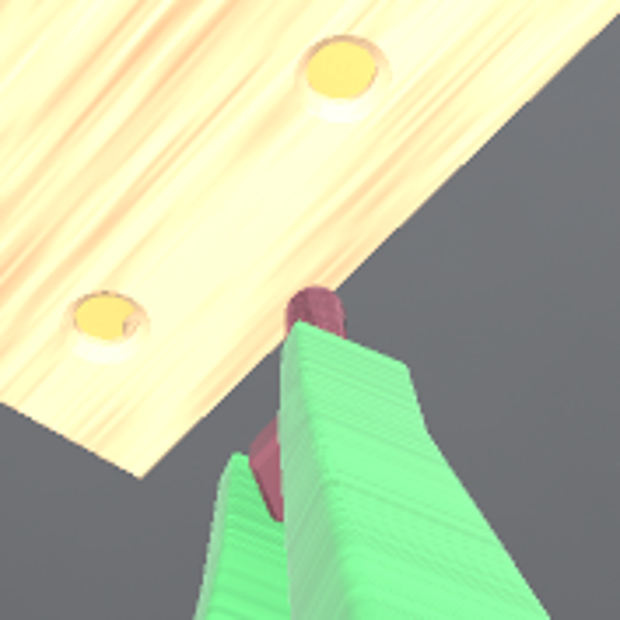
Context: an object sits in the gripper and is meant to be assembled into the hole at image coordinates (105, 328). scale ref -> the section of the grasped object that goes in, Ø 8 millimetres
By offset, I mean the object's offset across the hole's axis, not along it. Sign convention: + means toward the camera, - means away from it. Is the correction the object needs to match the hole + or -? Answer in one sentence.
The correction is -.
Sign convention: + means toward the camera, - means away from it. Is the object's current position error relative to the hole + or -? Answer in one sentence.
The error is +.
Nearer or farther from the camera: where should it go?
farther
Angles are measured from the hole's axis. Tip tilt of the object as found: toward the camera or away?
As found, the tip is tilted 15° away from the camera.
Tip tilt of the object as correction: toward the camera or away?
As correction, the tip should be tilted 15° toward the camera.
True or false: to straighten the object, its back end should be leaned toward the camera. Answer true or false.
false
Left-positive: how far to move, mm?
29.0 mm
